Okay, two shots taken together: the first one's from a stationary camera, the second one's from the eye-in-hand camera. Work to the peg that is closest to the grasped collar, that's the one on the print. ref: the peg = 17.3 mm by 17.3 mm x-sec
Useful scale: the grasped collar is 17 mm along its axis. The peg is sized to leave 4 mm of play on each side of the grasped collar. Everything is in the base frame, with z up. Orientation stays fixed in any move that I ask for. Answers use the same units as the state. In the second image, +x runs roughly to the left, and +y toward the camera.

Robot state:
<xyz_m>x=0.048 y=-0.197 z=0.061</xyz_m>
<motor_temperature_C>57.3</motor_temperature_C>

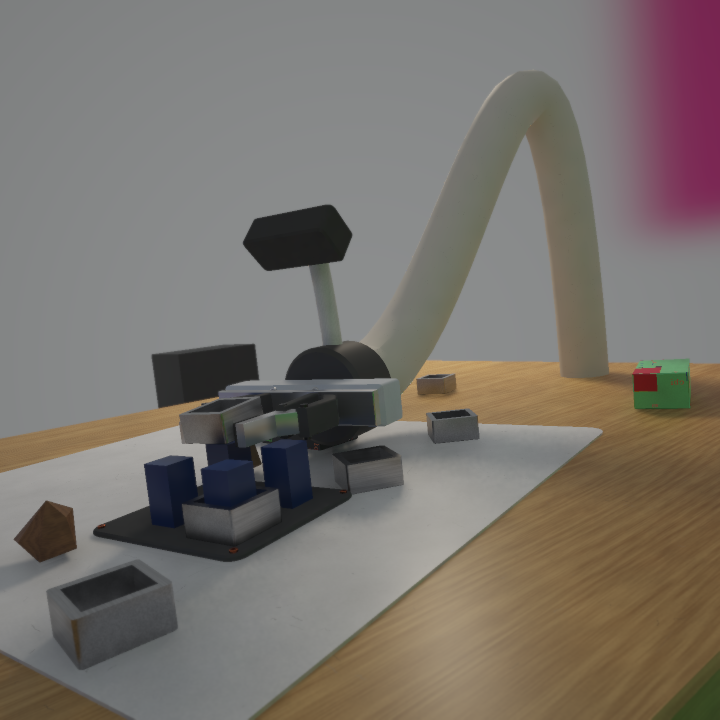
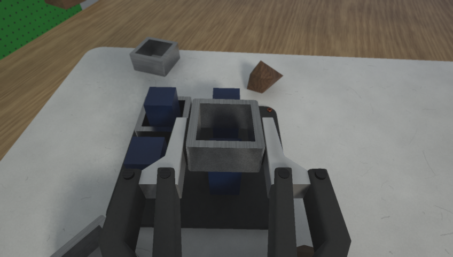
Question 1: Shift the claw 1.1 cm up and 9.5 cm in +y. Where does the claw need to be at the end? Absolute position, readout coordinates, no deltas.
x=0.048 y=-0.102 z=0.072
